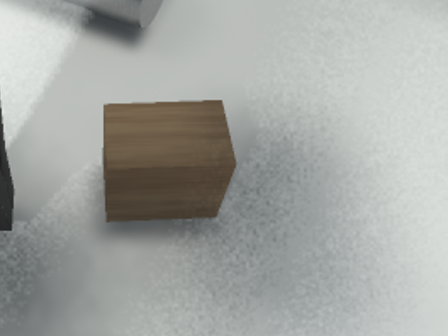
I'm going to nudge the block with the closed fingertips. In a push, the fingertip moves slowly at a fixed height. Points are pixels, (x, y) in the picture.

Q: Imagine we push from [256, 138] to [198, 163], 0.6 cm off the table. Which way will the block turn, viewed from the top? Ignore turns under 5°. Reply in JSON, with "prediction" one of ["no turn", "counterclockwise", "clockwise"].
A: {"prediction": "no turn"}

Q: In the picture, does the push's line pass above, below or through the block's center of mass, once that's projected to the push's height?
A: Through it

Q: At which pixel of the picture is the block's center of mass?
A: [162, 163]

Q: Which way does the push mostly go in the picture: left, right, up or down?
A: left
